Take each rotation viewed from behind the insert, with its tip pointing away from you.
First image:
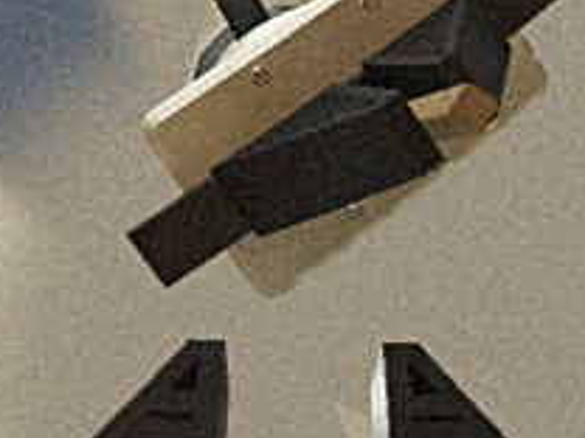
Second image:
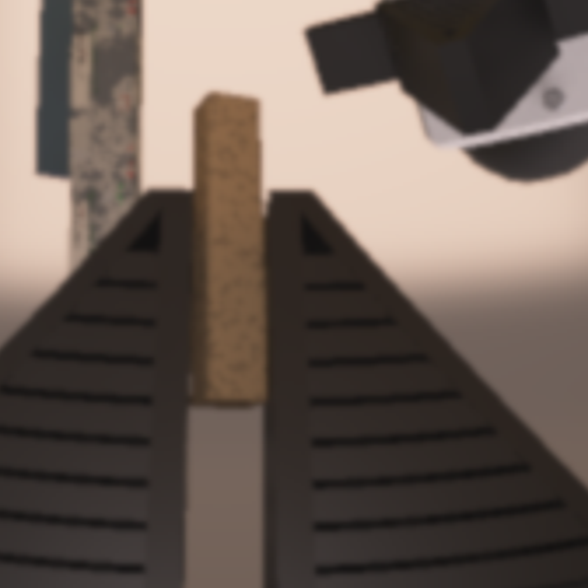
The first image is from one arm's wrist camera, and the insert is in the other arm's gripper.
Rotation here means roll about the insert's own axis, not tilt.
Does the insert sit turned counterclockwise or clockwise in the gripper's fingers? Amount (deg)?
clockwise, 19°
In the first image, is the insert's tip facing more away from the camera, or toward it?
toward
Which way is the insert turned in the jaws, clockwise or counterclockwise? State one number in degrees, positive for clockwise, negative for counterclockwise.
19
